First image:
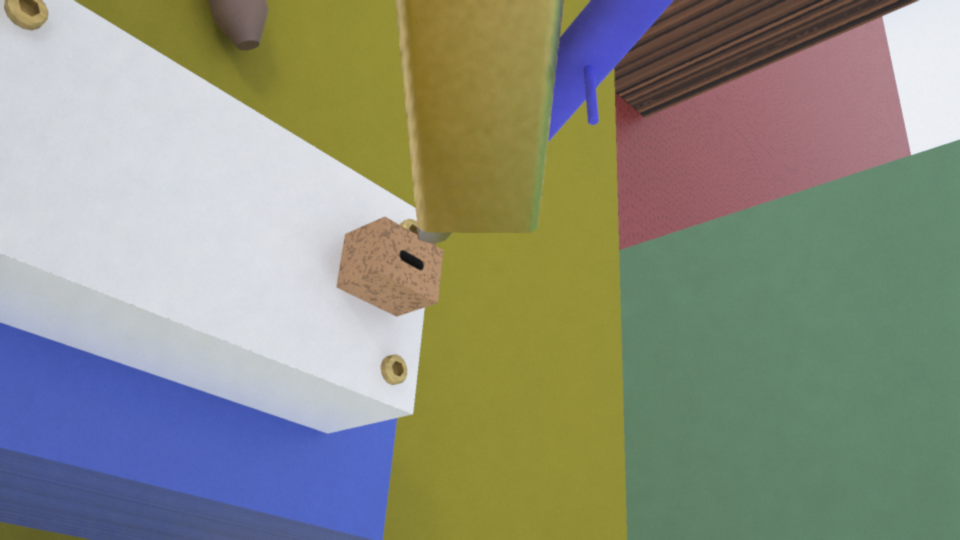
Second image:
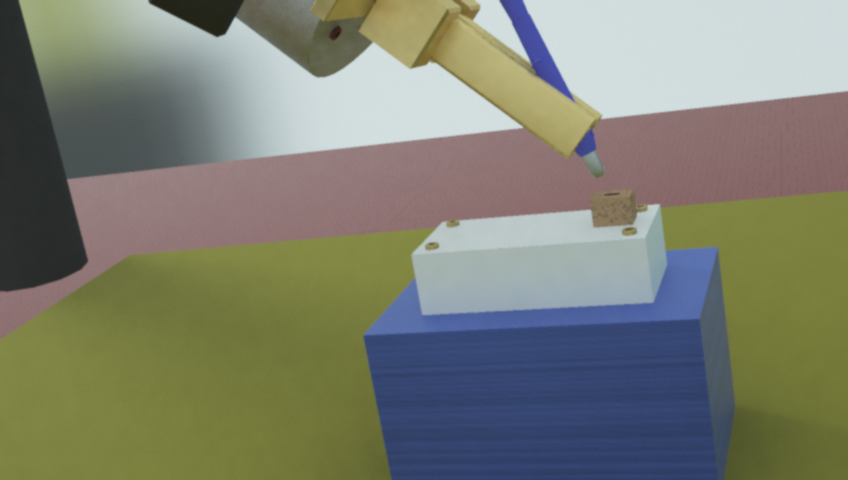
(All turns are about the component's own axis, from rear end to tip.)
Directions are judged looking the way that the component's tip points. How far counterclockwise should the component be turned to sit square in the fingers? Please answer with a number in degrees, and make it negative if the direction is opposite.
0

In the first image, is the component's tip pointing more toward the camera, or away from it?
away

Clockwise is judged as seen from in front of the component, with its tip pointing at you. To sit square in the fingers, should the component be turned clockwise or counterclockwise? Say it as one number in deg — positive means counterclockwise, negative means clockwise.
0
